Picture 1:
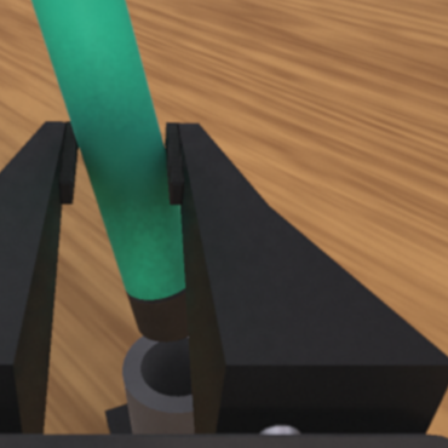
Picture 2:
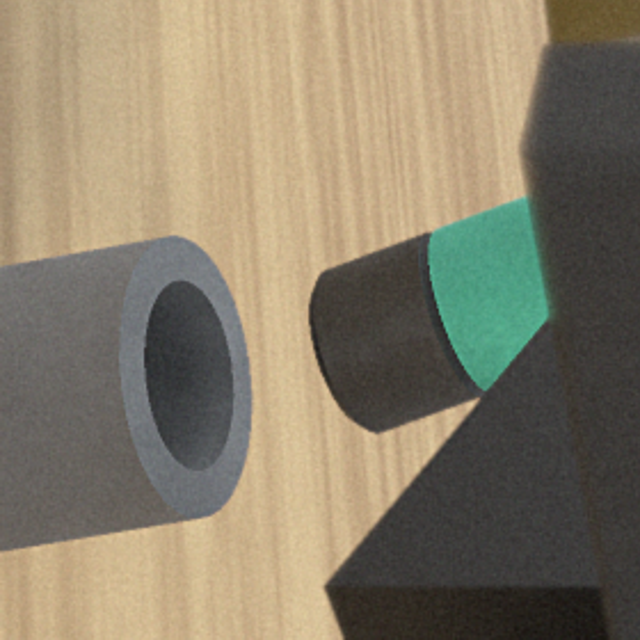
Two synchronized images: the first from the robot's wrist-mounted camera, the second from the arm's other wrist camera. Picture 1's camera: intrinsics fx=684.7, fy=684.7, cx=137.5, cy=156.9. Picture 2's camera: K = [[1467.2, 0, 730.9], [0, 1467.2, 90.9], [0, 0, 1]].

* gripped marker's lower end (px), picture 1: (173, 320)
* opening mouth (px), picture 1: (178, 365)
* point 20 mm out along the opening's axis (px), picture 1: (171, 303)
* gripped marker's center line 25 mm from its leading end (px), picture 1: (146, 227)
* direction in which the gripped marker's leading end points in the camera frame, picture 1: [0.25, 0.88, 0.41]
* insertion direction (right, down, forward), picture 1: [0.11, 0.85, 0.51]
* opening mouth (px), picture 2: (191, 374)
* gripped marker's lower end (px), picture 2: (346, 353)
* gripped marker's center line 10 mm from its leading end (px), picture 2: (442, 318)
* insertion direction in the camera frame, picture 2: [-0.98, 0.18, 0.07]
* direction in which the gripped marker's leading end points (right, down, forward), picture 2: [-0.93, 0.35, 0.07]
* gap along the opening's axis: 16 mm
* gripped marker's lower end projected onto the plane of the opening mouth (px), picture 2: (189, 380)
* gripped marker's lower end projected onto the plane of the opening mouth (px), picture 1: (178, 368)

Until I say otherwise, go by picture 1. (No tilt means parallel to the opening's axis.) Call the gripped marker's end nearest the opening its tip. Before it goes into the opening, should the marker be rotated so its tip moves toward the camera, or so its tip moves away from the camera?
It should be rotated so its tip moves away from the camera.

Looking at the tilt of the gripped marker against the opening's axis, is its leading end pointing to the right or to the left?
right

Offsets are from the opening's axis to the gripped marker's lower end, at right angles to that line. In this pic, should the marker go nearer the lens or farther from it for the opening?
Farther

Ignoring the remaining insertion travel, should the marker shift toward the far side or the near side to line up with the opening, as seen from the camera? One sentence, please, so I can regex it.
It should shift toward the far side.

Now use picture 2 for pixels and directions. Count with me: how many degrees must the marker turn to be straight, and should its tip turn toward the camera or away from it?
2 degrees, toward the camera.

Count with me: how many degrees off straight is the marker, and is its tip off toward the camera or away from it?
2 degrees, away from the camera.
